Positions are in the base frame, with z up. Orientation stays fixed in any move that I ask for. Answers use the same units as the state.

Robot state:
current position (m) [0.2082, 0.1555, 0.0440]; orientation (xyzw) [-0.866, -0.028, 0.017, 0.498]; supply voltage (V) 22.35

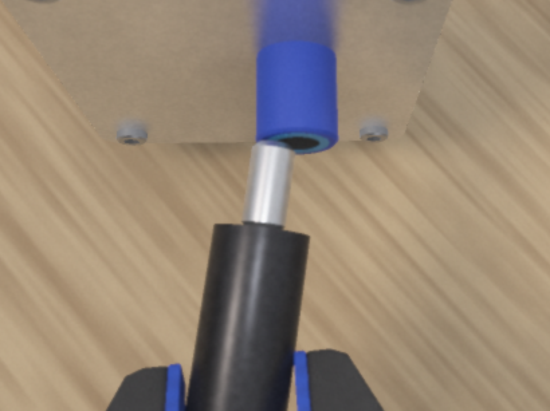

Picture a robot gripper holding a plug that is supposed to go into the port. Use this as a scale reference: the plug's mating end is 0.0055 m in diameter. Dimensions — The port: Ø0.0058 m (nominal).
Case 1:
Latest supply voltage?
22.35 V
